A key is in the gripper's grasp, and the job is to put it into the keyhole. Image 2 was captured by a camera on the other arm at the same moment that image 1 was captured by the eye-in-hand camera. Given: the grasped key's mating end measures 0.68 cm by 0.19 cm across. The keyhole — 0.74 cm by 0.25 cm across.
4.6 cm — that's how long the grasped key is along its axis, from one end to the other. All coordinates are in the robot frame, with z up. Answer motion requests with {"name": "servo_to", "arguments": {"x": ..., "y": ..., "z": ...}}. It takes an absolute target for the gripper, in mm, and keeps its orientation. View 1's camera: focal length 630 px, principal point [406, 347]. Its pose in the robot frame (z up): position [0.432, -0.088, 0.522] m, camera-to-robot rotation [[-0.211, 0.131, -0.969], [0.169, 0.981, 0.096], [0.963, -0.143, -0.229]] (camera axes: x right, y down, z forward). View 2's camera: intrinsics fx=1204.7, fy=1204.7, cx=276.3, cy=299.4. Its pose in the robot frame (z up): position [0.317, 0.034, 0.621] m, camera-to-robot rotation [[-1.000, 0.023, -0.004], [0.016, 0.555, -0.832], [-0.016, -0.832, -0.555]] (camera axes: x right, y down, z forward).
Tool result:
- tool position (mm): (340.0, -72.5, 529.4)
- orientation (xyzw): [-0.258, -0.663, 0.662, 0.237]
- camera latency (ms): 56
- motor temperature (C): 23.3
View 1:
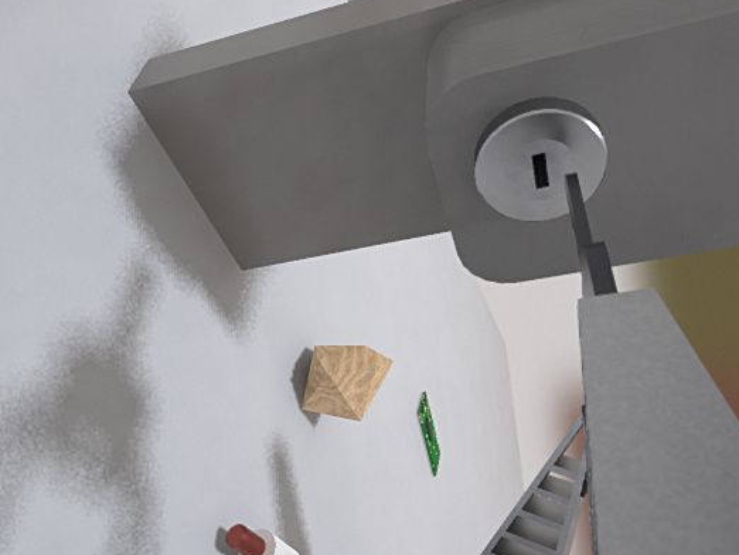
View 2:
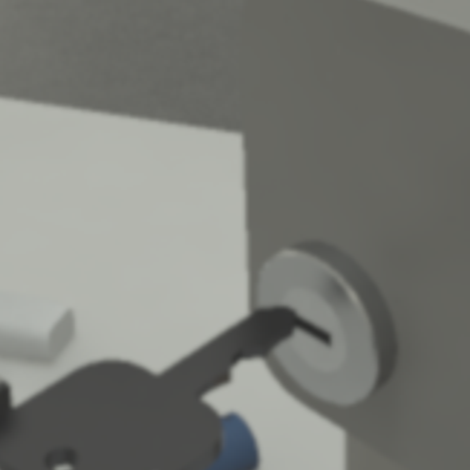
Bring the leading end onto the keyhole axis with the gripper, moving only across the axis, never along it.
{"name": "servo_to", "arguments": {"x": 339.8, "y": -72.3, "z": 524.7}}
